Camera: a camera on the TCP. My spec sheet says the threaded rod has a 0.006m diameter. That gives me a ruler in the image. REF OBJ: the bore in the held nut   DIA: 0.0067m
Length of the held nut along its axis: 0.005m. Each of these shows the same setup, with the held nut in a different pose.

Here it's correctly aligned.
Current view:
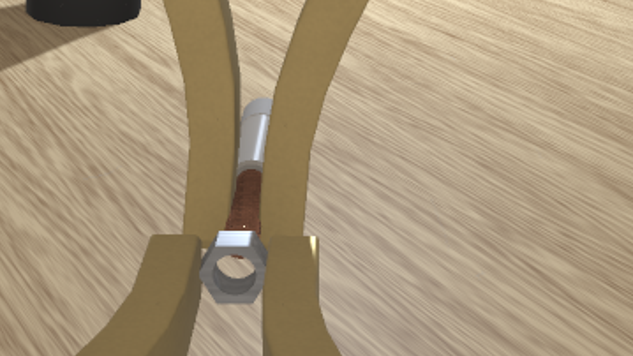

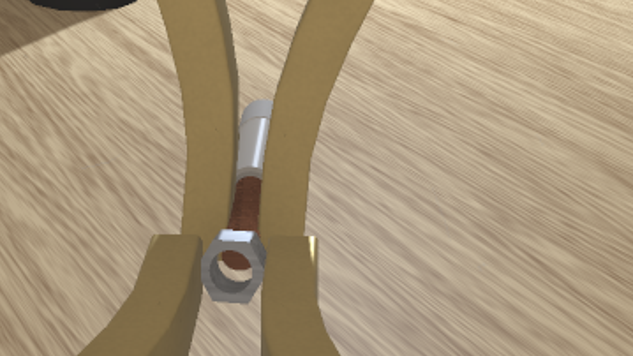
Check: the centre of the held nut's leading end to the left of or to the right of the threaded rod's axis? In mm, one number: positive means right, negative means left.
0.0
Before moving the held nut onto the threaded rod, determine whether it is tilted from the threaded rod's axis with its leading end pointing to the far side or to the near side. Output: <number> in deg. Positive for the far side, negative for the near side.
8
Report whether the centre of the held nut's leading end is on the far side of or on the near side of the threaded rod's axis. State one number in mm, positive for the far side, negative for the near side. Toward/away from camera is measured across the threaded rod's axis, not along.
0.3
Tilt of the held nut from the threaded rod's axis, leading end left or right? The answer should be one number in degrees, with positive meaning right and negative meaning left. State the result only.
10
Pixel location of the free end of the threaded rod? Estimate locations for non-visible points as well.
(239, 254)

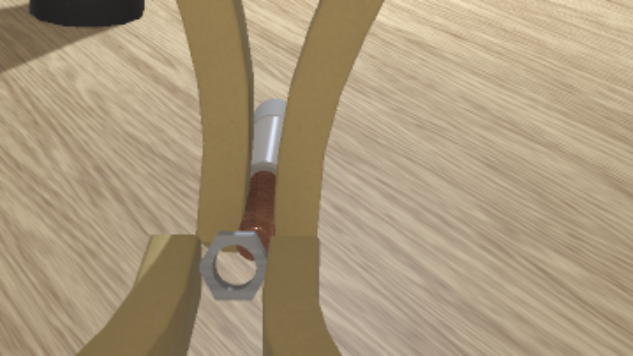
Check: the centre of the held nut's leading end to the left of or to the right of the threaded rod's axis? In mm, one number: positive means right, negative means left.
-2.2
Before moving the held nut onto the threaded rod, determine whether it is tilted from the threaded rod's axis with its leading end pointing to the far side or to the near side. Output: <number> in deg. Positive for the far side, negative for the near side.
20
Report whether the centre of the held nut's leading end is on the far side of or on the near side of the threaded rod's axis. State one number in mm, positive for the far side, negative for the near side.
1.3
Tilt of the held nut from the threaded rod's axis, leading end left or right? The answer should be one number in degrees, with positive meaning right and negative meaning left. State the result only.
3
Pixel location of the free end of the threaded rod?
(254, 245)

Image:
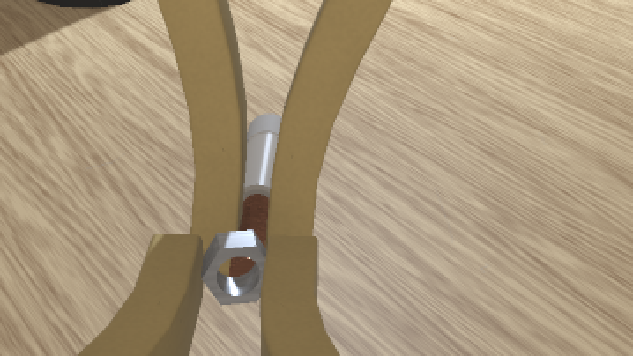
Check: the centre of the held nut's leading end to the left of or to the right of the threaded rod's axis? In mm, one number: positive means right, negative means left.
-2.3
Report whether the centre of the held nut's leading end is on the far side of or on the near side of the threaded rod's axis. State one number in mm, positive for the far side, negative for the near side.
-3.6
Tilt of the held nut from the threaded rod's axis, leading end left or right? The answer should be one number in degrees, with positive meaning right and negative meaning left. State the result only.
-11
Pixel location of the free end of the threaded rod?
(247, 275)

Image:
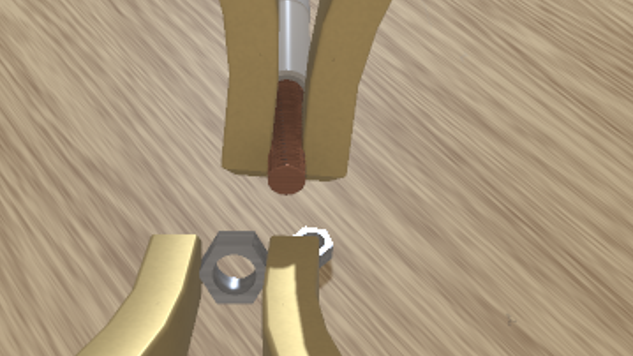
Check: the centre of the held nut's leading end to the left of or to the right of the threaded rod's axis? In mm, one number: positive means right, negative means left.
-7.3
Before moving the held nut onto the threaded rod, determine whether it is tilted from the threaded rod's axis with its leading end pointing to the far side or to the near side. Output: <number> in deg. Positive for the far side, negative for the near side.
16
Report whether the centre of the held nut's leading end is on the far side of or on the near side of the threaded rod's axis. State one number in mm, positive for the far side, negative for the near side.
13.9
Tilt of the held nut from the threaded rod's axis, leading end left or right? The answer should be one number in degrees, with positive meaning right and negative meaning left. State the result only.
4
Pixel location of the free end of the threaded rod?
(286, 181)

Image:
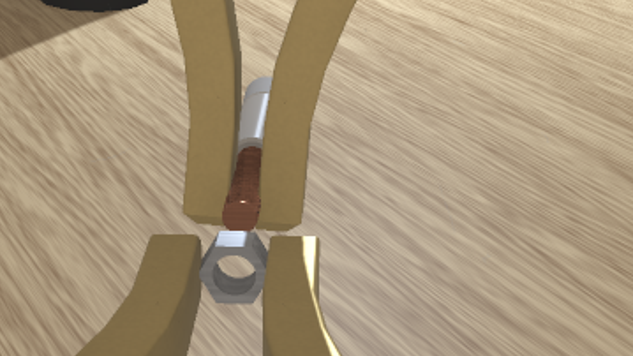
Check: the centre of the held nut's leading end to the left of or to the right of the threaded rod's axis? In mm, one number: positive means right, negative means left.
1.1
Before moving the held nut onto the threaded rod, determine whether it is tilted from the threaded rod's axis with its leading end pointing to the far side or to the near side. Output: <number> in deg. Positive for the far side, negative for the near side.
-1
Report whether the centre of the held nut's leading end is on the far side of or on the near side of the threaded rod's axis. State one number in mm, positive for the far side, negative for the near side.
3.1
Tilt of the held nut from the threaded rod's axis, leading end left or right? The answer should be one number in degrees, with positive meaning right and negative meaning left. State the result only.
1
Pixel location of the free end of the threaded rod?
(239, 218)

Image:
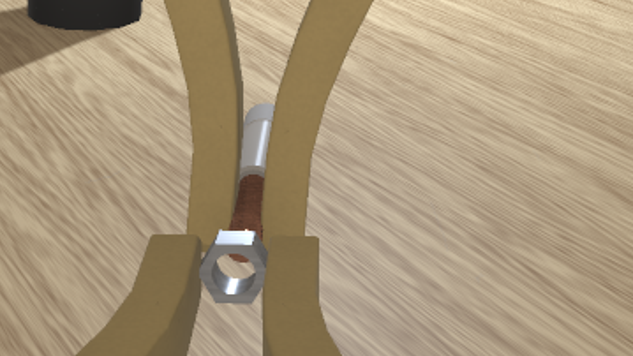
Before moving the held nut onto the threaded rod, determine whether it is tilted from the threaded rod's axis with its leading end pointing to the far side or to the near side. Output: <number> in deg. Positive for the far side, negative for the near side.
2
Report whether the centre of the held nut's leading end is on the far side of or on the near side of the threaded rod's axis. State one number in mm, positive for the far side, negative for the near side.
-2.4
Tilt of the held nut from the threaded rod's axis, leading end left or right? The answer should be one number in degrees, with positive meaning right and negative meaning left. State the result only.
3
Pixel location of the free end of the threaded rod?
(242, 246)

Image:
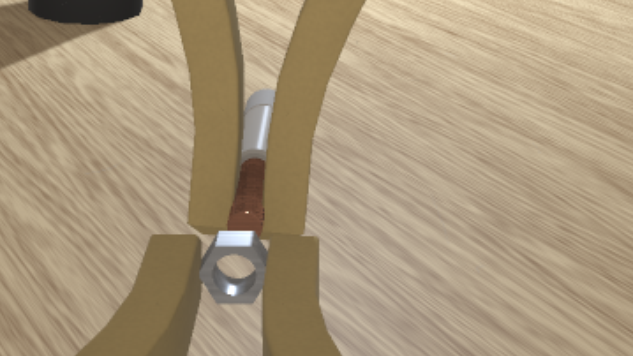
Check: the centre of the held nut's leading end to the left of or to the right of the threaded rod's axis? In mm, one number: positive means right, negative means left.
-0.2
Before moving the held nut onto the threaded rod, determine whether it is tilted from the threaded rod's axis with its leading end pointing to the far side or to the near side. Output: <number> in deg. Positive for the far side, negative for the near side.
0
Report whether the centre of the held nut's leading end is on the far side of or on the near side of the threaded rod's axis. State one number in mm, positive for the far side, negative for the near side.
0.1
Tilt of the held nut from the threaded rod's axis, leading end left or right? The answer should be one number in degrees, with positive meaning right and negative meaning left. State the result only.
0
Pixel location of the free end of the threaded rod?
(244, 228)
